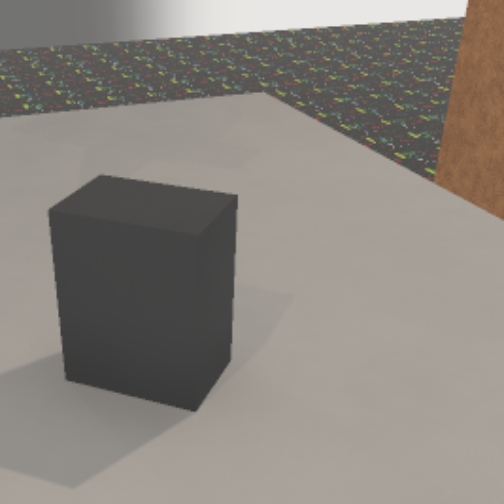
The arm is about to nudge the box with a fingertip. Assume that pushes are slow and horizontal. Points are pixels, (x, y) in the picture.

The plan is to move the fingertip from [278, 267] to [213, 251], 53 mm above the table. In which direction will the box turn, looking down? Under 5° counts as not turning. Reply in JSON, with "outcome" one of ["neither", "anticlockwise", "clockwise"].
{"outcome": "anticlockwise"}

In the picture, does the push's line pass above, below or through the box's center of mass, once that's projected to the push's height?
Above it
